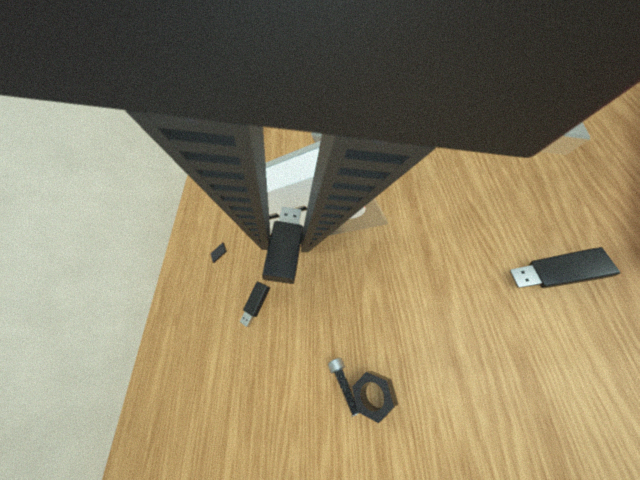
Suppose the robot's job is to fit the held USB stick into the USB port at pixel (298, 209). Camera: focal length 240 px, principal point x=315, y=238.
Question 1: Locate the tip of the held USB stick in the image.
x=291, y=210
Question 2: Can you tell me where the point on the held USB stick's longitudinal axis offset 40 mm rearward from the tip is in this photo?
x=280, y=269
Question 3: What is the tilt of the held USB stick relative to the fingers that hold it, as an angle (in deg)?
81.3°
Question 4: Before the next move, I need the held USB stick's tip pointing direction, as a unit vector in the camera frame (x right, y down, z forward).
[0.10, -0.85, 0.52]
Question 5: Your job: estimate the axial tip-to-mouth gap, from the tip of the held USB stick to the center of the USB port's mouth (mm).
10.0 mm
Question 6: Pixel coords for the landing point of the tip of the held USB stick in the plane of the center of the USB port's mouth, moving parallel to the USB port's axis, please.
x=292, y=196
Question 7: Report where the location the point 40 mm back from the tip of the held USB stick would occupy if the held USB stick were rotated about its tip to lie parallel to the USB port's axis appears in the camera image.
x=285, y=273
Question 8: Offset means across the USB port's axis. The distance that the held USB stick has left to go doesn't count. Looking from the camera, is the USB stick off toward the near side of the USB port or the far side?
Near side
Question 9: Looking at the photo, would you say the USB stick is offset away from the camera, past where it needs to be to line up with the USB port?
No
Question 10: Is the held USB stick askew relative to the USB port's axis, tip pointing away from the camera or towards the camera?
away
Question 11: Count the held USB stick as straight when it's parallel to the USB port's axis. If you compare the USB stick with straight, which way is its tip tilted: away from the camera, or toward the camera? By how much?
Away from the camera, 6.3 degrees
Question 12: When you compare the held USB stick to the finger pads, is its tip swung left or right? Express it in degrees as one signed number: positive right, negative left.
+6.0
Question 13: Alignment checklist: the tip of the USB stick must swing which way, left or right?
left
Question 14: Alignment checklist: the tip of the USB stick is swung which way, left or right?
right
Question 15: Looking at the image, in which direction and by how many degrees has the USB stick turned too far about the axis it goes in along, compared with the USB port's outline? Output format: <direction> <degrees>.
clockwise 36.9
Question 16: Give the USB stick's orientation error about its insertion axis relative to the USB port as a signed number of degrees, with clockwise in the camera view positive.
36.9°
